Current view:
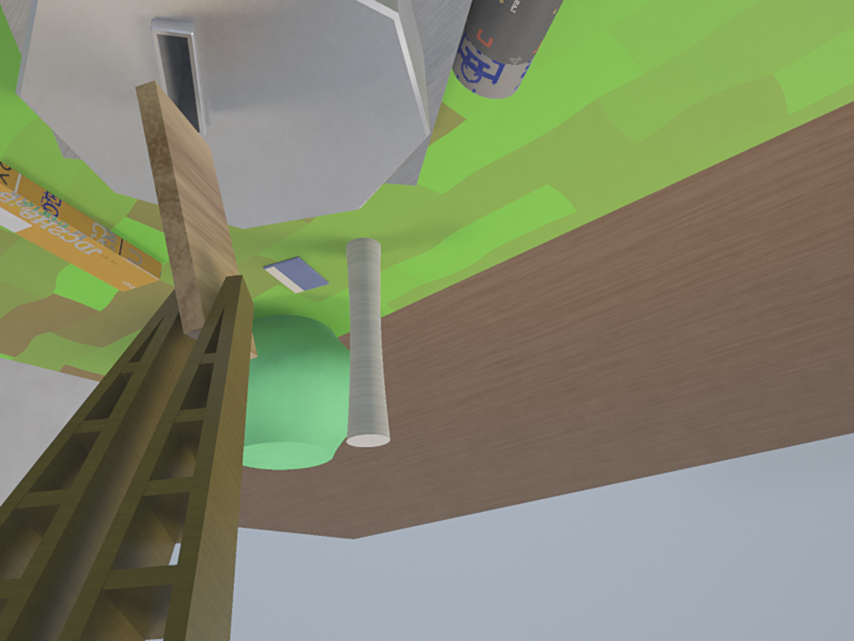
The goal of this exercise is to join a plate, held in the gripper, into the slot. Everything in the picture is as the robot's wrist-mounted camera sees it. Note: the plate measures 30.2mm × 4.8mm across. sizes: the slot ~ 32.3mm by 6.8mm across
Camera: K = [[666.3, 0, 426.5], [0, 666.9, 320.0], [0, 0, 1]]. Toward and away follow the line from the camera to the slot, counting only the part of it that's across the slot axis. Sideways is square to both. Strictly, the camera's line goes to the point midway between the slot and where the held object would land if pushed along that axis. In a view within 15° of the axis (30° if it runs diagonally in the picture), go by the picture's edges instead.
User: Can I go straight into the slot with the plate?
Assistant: No. Swing the plate's tail end 16° to the left and 4° toward the viewer, pivoting on its tip. Turn it 20° clockwise, as seen from its tail end. Then guide it straight in.
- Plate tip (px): (175, 119)
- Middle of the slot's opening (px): (180, 87)
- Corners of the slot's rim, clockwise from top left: (156, 33), (187, 37), (200, 132), (174, 130)
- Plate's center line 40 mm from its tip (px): (206, 263)
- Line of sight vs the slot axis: 46°
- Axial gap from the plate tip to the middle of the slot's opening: 10.6 mm
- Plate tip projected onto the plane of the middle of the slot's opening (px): (180, 87)
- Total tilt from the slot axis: 16°
